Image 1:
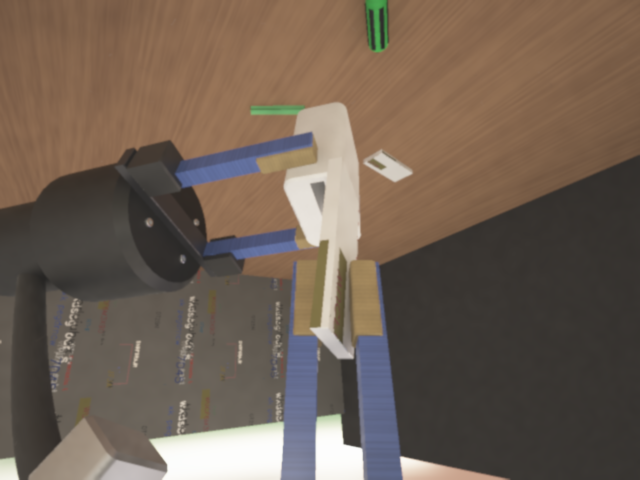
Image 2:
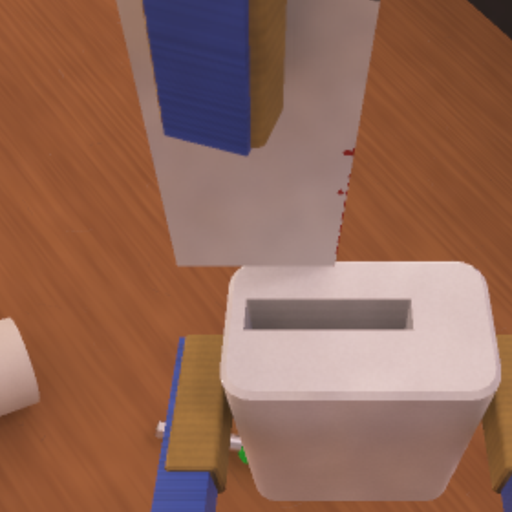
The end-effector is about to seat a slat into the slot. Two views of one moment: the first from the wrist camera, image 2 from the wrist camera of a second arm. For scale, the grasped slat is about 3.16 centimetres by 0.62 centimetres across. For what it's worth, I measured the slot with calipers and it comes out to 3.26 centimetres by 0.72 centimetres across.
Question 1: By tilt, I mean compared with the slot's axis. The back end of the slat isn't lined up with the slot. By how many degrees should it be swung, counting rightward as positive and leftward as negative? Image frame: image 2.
-5°
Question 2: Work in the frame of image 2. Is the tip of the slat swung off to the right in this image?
No.
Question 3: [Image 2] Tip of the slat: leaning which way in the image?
Left
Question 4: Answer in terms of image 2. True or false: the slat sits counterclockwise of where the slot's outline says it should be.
True.
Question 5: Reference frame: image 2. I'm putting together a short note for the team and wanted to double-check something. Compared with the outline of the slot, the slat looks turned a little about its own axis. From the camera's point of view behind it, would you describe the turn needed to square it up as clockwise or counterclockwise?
Clockwise
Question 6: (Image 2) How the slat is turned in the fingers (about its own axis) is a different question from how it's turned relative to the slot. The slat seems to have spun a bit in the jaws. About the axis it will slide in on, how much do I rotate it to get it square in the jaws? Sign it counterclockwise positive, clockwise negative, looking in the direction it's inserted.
-19°
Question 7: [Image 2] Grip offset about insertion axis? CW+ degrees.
-19°
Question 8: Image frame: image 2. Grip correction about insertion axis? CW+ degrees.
+19°
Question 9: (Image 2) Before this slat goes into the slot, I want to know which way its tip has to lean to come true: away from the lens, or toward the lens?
Toward the lens
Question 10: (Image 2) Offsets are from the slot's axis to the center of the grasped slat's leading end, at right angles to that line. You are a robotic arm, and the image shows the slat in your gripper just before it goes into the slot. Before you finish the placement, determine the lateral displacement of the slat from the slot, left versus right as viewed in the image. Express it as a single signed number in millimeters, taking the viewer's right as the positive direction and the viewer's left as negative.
-13.1 mm
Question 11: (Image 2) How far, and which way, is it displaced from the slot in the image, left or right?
13.1 mm left
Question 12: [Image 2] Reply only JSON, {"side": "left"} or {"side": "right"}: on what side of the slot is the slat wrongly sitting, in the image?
{"side": "left"}
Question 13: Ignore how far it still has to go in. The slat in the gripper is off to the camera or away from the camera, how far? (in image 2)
Away from the camera, 15.0 mm.
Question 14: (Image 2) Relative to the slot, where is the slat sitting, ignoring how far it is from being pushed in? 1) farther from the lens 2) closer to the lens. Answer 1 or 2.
1
